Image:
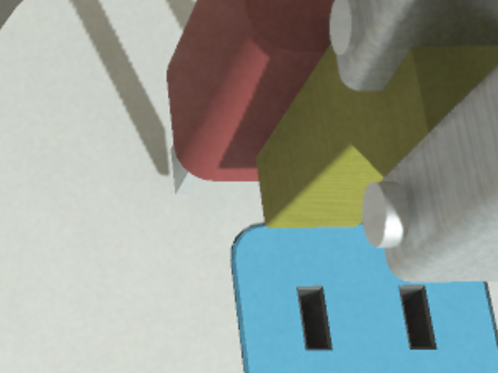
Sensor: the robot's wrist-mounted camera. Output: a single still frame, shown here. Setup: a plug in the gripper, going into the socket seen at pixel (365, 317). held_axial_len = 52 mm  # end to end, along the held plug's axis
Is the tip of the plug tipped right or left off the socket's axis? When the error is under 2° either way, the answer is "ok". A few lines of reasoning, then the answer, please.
Tip at (227, 172)
30 mm back along its center line: (298, 65)
If it were straight, that would be at (294, 64)
The difference has a component of 4.0 px right
At about 9.54 px/mm, that's 4.0 / 9.54 = 0.4 mm
Its rear end leans asin(0.4 / 30) = 1° that way, so its tip points left
Final answer: ok
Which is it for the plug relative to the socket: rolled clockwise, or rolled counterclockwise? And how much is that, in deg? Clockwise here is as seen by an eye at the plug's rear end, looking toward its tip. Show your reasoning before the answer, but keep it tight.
Across its tip, its midline runs from (172, 173) to (282, 172)
Matched to the socket, that would run from (172, 172) to (282, 172)
So it's rolled about 0°
Final answer: 0°
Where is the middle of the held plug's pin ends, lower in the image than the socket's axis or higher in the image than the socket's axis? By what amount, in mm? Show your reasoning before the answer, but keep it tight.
Tip at (227, 172), socket at (365, 317)
Gap along the axis ≈ 1.6 mm
Pushed straight in, it lands at (224, 177)
Its miss has a component of 141.7 px toward the top of the picture
Scale that way ≈ 7.57 px/mm
Offset = 141.7 / 7.57 = 18.7 mm
Final answer: 18.7 mm higher
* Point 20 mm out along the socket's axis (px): (430, 268)
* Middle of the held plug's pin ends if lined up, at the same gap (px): (370, 314)
